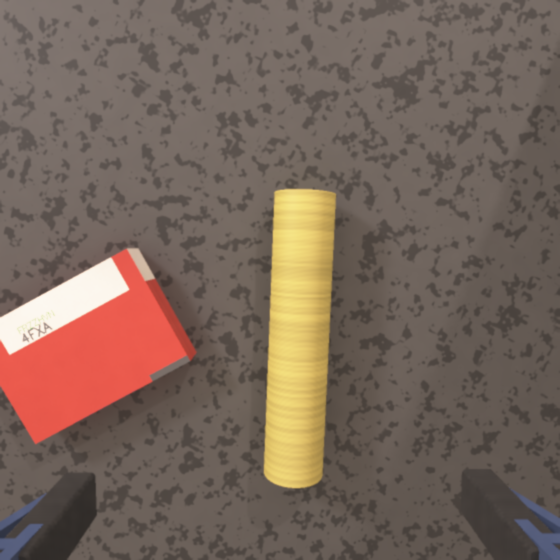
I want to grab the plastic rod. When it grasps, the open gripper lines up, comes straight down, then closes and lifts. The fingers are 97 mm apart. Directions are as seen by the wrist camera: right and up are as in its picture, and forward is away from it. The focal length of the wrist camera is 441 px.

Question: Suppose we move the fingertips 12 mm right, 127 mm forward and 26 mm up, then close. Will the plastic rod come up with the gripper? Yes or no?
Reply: Yes
